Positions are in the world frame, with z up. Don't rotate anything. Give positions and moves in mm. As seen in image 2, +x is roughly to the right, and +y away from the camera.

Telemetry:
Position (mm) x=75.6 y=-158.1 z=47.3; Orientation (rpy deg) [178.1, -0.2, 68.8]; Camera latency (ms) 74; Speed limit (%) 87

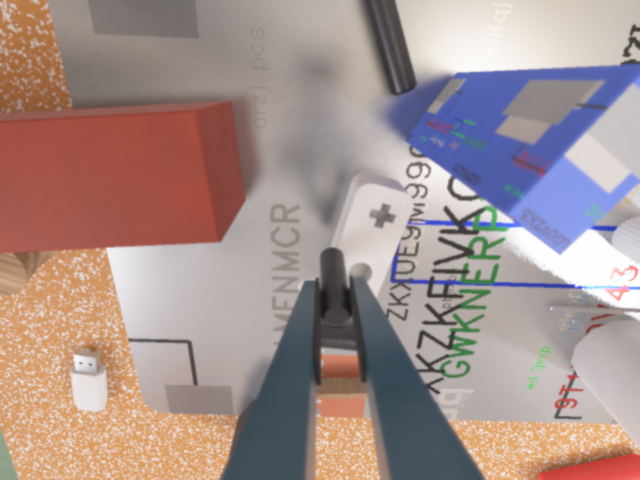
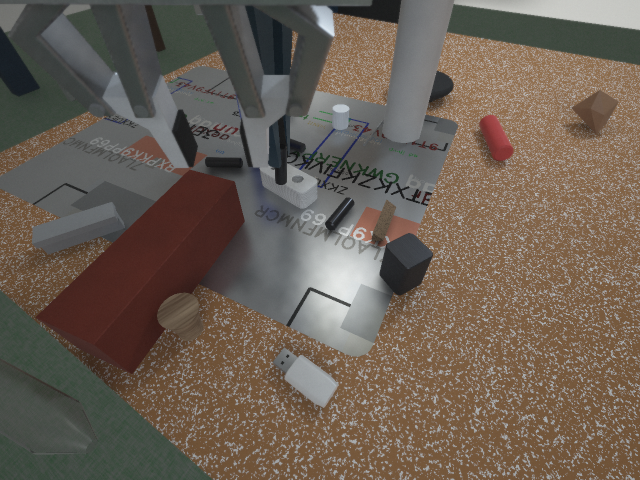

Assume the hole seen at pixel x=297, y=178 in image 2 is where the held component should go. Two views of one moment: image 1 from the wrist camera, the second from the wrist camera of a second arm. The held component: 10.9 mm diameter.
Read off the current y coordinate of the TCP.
-158.1
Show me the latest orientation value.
[178.1, -0.2, 68.8]
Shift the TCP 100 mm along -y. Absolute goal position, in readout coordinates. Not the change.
x=75.6 y=-258.1 z=47.3
